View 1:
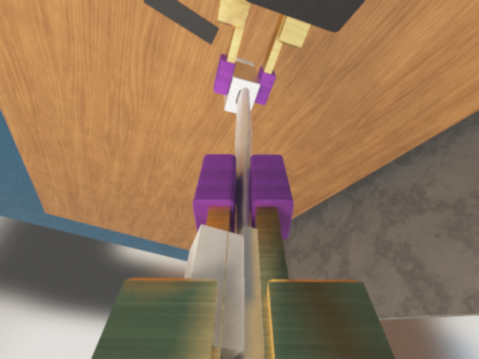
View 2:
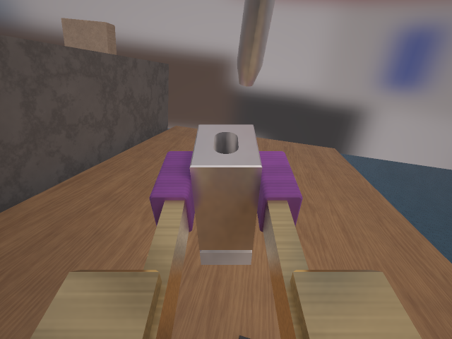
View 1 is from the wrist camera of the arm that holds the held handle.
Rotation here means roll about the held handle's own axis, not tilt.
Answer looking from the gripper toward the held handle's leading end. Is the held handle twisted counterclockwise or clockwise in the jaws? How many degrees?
Clockwise, 22°

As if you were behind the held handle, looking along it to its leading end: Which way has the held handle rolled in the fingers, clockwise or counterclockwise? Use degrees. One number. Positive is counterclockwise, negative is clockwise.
-22

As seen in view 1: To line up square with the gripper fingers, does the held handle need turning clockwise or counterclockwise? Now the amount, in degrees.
Counterclockwise, 22°
